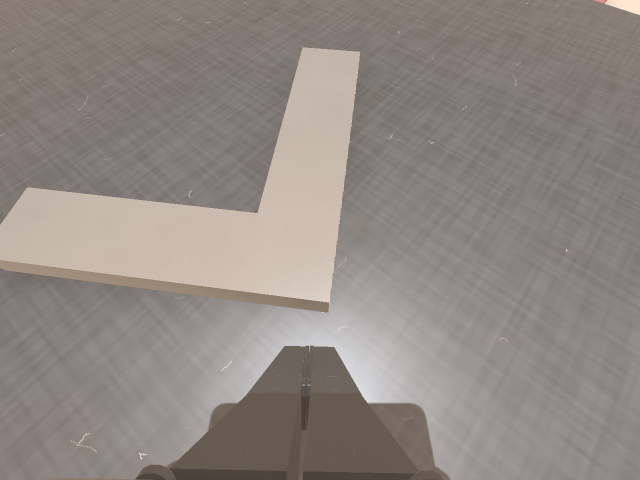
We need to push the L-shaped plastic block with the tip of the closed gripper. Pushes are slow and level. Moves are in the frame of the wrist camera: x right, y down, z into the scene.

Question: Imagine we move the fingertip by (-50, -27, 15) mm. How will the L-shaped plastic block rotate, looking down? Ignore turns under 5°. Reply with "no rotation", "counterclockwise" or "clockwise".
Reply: clockwise

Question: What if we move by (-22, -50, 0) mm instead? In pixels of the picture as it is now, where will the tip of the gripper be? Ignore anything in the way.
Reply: (236, 200)

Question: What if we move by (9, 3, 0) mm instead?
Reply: (340, 374)
